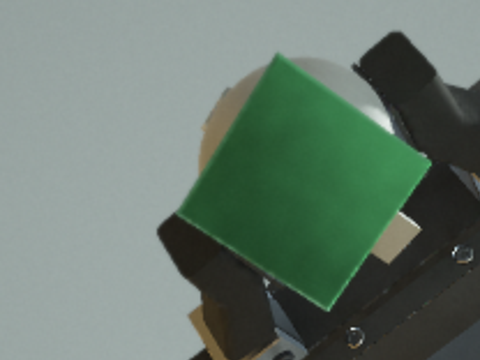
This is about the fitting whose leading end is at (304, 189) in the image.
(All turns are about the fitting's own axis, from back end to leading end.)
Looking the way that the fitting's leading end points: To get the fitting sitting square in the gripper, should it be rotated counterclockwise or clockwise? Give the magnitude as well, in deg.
Counterclockwise, 17 deg
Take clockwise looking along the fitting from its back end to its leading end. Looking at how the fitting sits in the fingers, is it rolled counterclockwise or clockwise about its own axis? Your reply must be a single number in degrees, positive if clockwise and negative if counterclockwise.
17
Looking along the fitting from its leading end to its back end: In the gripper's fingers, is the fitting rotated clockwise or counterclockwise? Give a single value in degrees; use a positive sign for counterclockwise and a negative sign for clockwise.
17
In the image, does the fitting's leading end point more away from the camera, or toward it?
Toward
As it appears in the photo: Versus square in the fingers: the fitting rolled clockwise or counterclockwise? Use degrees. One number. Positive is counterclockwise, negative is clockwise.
17
